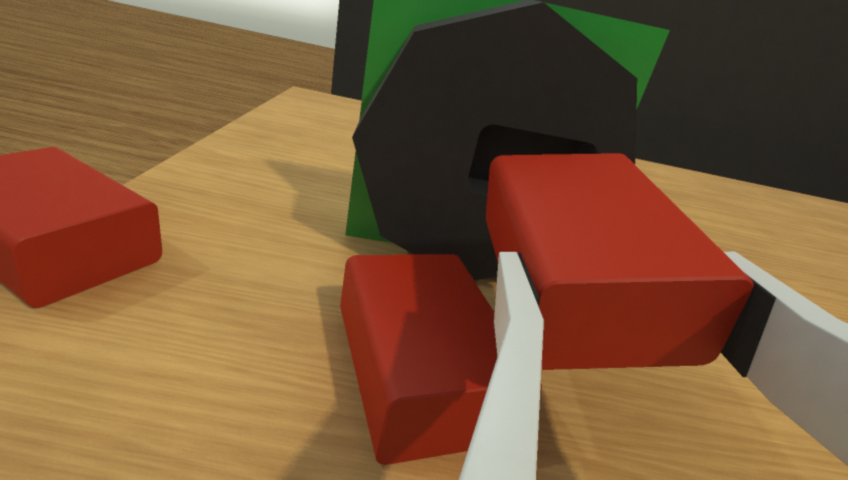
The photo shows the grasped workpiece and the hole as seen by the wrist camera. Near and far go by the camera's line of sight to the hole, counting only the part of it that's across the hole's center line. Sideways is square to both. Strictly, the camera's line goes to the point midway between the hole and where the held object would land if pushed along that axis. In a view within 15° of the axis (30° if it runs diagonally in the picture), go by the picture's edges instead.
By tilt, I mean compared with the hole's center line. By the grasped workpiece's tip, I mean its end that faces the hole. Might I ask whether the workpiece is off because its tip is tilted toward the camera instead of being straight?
Yes

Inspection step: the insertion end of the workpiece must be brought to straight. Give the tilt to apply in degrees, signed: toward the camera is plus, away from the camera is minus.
-4.0°

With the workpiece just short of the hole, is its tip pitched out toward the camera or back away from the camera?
Out toward the camera

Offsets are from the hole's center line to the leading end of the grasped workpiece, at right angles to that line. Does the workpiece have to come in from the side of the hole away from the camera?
No

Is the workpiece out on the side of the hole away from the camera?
No

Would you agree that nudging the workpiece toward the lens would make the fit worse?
Yes

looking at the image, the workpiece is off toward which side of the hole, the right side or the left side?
the right side

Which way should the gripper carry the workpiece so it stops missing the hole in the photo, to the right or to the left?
It should carry it to the left.

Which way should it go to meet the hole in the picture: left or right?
Left

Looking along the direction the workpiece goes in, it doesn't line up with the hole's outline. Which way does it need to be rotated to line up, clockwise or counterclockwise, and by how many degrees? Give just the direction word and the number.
clockwise 11.1
